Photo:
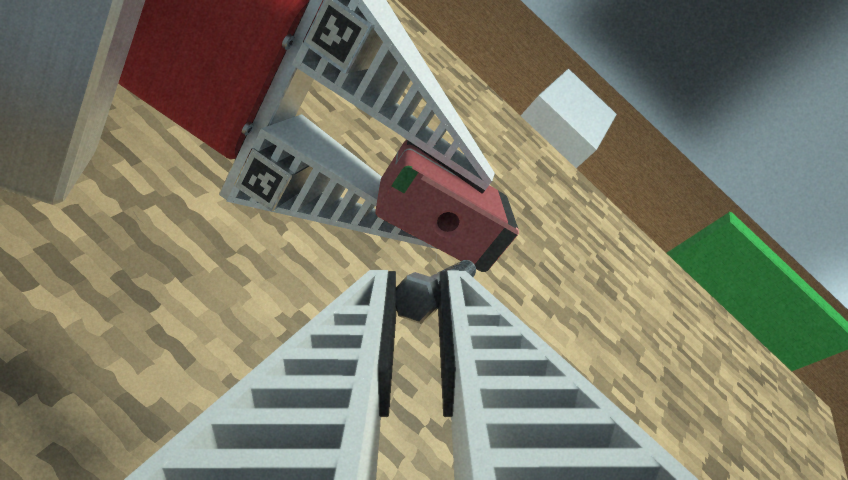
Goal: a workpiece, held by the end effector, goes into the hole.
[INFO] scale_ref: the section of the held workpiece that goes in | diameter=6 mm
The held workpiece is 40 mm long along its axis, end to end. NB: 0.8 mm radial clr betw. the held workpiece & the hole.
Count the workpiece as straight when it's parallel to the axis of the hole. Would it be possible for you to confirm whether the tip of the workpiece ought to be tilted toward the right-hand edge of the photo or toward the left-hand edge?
It ought to be tilted toward the left-hand edge.

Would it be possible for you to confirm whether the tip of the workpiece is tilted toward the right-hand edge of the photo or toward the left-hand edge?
It is tilted toward the right-hand edge.

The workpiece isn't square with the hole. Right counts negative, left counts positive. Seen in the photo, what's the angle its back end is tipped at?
18°

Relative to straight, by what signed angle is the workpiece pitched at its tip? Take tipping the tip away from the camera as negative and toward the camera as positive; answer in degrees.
-27°

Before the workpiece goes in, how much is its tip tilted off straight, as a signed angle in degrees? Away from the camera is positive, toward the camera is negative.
+27°

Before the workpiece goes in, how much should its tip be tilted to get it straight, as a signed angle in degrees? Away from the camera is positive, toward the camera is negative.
-27°

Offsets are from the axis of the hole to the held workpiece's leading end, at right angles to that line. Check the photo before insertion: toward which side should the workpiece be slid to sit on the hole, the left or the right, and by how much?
The left, 3.8 mm

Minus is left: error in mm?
3.8 mm

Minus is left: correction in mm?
-3.8 mm
